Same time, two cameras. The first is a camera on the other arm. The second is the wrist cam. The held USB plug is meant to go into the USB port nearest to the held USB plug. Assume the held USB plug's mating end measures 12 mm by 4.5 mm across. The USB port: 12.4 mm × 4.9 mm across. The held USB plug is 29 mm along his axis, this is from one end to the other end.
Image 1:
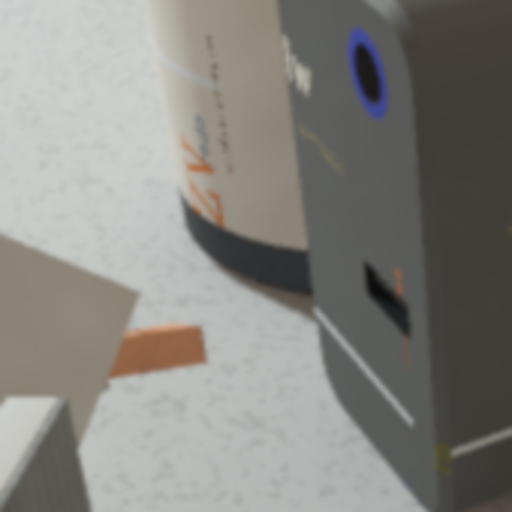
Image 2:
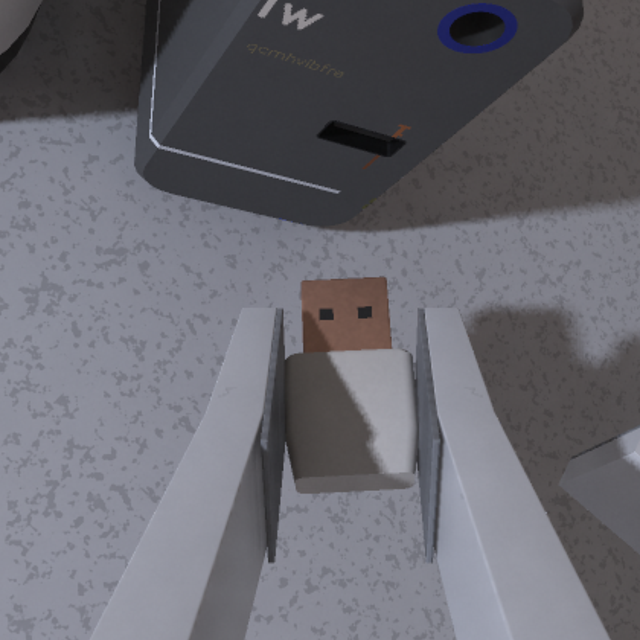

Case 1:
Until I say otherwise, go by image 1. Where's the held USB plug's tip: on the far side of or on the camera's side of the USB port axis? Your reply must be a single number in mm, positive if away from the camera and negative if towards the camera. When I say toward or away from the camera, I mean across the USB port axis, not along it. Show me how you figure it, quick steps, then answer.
Image 1: tip at (190, 342), USB port at (386, 299)
Image 2: tip at (343, 286), USB port at (361, 139)
Let g be the gap along the axis, d the offset away from image 1's camera, and s the offset downward in image 1
s ≈ -1.9 mm
In image 1 it looks 23.9 mm out along the axis: 0.94 g + 0.33 d = 23.9
In image 2 it looks -2.6 mm across the axis (right is positive): -0.99 d + 0.1 s = -2.6
Solving: g = 24.6 mm, d = 2.4 mm
Final answer: 2.4
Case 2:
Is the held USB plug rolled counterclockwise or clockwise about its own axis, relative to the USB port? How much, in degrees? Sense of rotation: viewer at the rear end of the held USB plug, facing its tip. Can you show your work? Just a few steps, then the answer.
Across its tip, its midline runs from (187, 324) to (193, 361)
Matched to the USB port, that would run from (190, 326) to (190, 358)
So it's rolled about 28° counterclockwise
Final answer: 28° counterclockwise
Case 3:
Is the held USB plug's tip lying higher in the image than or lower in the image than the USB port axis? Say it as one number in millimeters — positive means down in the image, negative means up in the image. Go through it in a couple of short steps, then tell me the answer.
Tip at (190, 342), USB port at (386, 299)
Gap along the axis ≈ 24.5 mm
Pushed straight in, it lands at (376, 286)
Its miss has a component of 15.6 px up in the image
Scale that way ≈ 8.03 px/mm
Offset = 15.6 / 8.03 = 1.9 mm
Final answer: -1.9
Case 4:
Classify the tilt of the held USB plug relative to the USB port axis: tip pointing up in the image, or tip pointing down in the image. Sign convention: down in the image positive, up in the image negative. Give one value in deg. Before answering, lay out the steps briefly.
Tip at (190, 342)
10 mm back along its center line: (106, 356)
If it were straight, that would be at (108, 367)
The difference has a component of 11.8 px up in the image
At about 8.69 px/mm, that's 11.8 / 8.69 = 1.4 mm
Its rear end leans asin(1.4 / 10) = 8° that way, so its tip points down in the image
Final answer: 8
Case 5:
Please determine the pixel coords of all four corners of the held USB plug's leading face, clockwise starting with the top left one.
(173, 323), (202, 325), (208, 363), (179, 359)
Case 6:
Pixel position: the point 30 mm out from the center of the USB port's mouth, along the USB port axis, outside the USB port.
(155, 371)
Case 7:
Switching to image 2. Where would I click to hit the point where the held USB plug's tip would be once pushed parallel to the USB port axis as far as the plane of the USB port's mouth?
(344, 133)
